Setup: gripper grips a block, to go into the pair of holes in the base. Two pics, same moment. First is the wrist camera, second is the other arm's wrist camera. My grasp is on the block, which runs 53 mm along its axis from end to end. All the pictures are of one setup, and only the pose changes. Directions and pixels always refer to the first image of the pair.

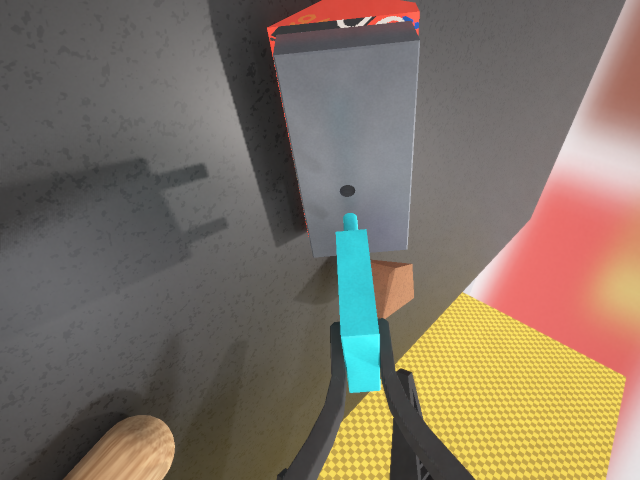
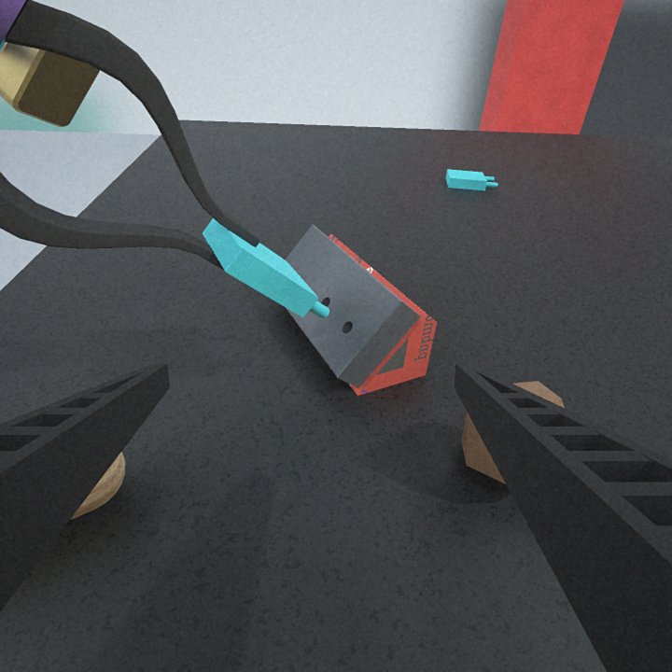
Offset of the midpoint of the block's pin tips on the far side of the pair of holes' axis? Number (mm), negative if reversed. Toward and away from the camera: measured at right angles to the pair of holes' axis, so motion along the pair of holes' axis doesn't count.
-0.3
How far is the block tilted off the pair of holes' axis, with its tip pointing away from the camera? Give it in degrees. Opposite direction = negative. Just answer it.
0
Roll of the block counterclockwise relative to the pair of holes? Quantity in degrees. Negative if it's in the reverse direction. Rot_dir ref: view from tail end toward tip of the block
0
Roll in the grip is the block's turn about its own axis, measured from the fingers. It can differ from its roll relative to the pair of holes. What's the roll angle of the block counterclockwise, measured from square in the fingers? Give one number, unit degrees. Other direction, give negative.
0
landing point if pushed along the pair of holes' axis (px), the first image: (349, 212)
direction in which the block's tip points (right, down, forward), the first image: [-0.04, -0.73, 0.69]

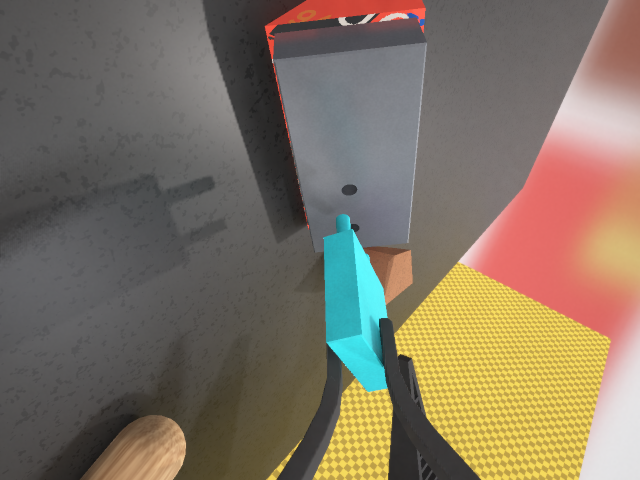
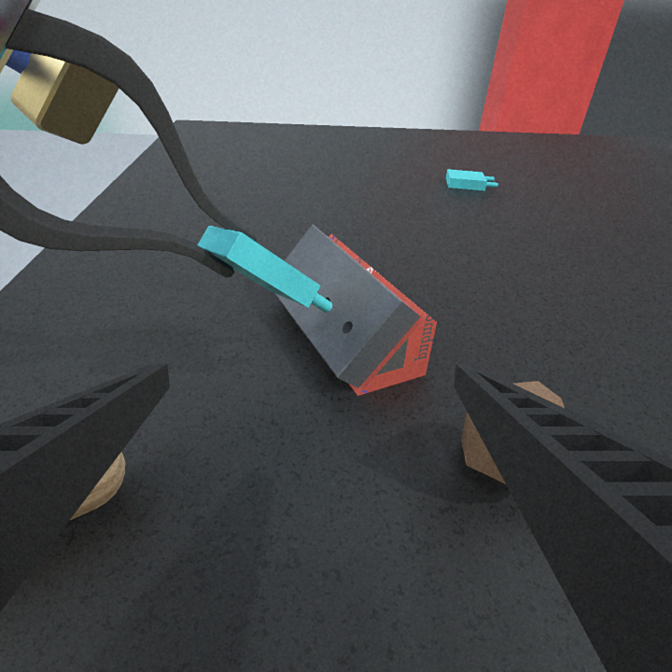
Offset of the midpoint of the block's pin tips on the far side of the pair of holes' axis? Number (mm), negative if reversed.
0.0
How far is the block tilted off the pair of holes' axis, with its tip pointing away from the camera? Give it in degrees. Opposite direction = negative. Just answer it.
5
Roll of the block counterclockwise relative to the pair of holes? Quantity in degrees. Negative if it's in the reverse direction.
16
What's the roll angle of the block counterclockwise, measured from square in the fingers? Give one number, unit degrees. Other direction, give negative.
16
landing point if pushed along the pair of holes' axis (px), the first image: (350, 210)
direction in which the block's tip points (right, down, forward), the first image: [-0.04, -0.73, 0.68]

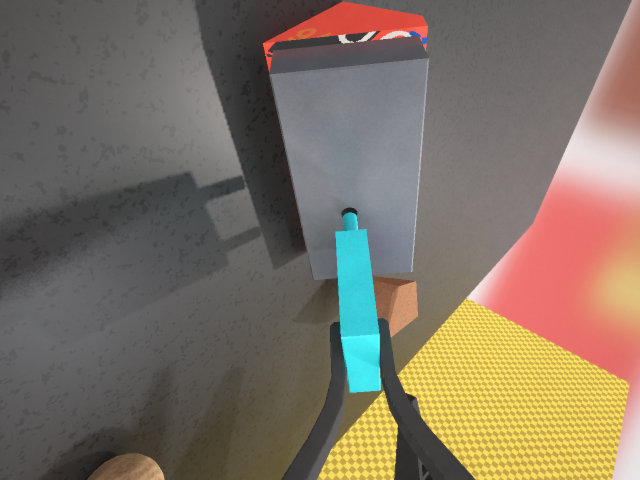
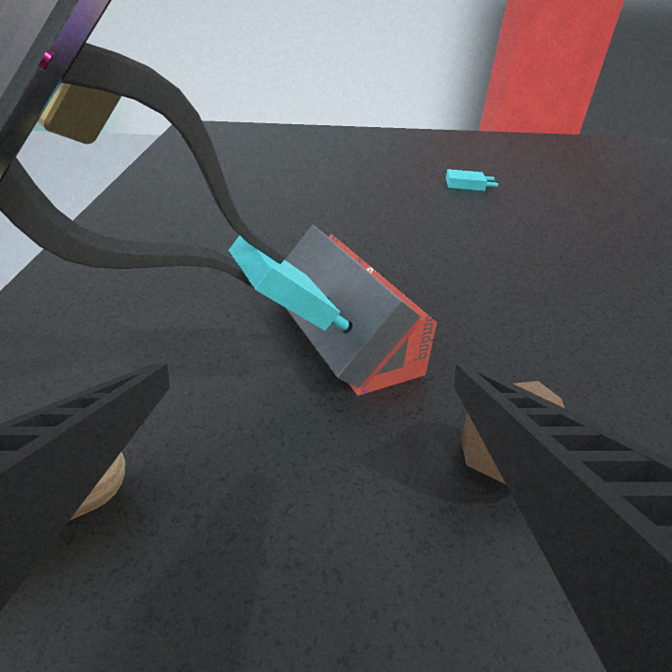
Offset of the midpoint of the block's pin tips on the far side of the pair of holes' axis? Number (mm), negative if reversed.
0.0
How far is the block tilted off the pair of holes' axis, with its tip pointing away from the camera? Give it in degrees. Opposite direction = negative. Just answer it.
0
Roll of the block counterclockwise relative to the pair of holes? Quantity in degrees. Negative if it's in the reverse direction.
0
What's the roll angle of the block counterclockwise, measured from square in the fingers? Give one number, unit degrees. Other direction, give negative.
0
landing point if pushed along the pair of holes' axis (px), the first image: (351, 235)
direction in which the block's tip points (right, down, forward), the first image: [-0.04, -0.73, 0.68]

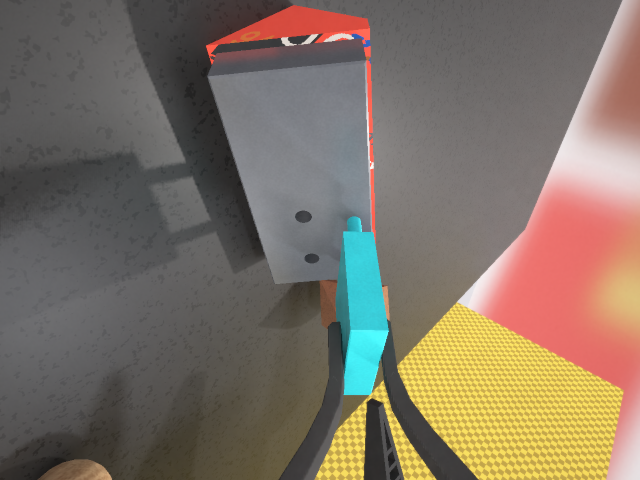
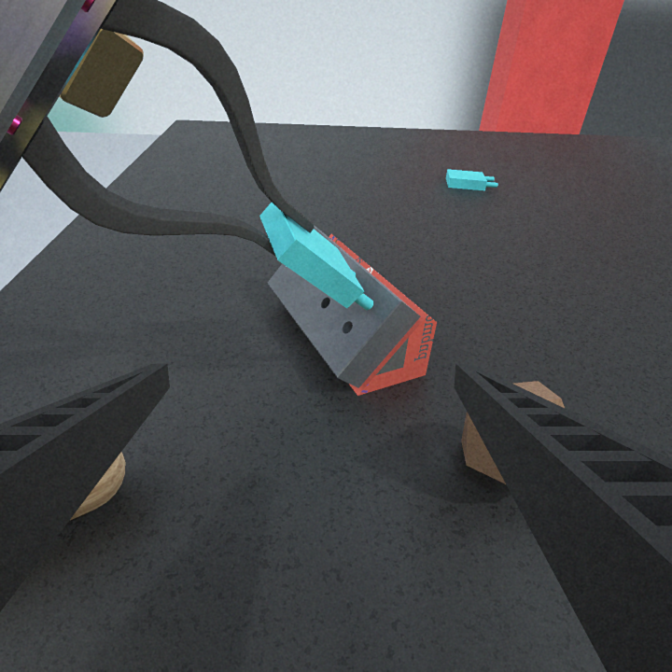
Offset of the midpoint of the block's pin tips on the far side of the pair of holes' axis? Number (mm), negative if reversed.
2.6
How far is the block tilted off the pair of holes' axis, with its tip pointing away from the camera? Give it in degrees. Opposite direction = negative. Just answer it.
3
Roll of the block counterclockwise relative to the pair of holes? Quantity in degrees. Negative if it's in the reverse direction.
-9
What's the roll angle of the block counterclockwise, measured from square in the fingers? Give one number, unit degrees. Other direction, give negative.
-9
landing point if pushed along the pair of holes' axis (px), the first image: (350, 241)
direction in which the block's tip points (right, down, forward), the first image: [-0.04, -0.68, 0.73]

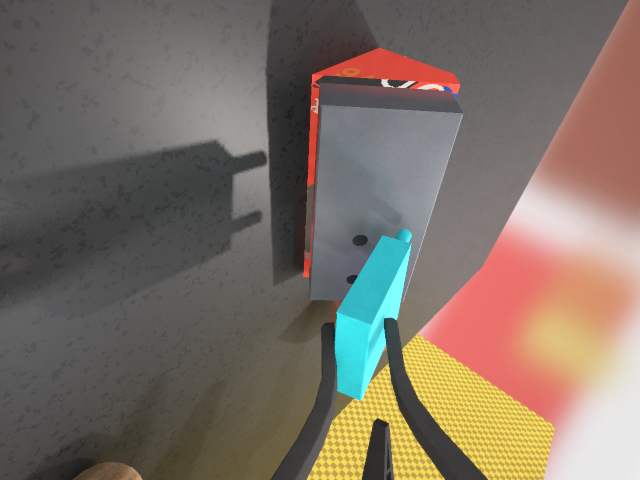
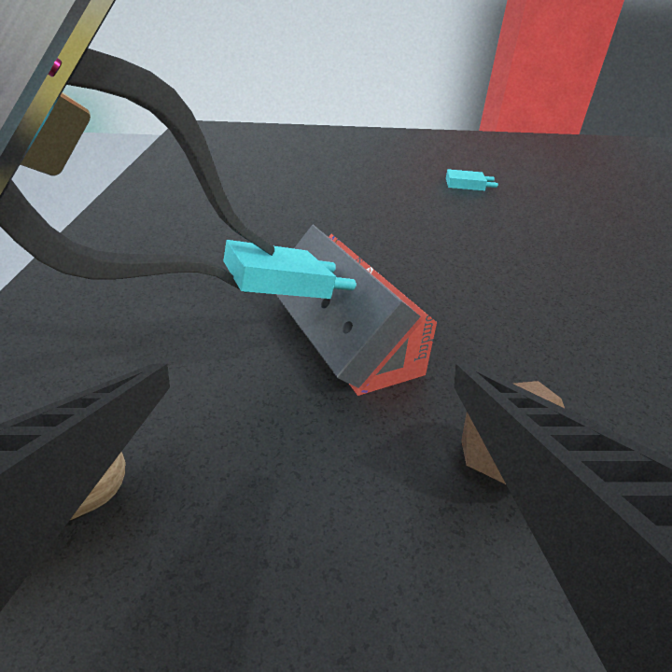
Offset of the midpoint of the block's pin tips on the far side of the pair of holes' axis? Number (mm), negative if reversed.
-3.4
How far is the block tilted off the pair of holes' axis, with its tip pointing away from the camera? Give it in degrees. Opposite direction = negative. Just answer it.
13
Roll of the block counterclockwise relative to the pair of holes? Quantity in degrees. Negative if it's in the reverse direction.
4
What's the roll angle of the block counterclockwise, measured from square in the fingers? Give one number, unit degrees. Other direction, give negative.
-8
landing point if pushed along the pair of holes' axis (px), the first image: (399, 248)
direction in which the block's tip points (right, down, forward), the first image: [0.40, -0.54, 0.74]
